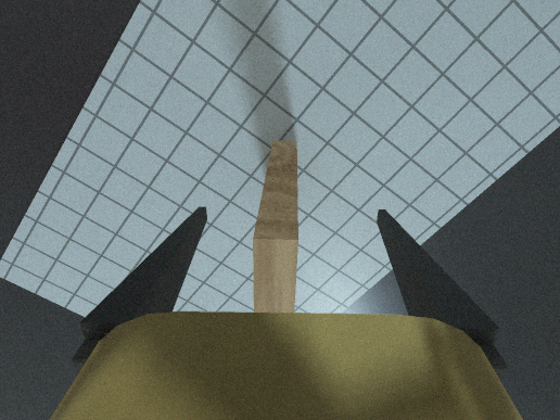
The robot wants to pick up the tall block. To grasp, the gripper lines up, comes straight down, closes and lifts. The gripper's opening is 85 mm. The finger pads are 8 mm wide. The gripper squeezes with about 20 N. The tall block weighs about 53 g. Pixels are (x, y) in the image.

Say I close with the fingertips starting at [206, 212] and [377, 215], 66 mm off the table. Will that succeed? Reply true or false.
true
